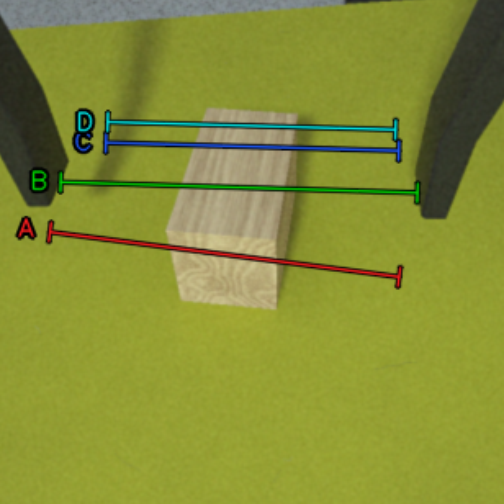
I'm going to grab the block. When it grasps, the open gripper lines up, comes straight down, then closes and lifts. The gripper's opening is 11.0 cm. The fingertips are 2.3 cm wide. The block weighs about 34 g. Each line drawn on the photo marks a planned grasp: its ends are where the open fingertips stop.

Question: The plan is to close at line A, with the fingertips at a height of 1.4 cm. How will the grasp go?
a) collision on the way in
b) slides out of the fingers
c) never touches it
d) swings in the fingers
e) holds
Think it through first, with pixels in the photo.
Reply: Open fingertips: (50, 232) and (399, 276)
Way in: clear.
The fingers overlap it by 1.7 cm from their tips.
Width at the pads: 3.0 cm
Once gripped, the pads press on it head-on.
Weight: about 34 g
Center of mass: (240, 205), 2.2 cm horizontally from the middle of where it's gripped
The pads can hold that.
Answer: e
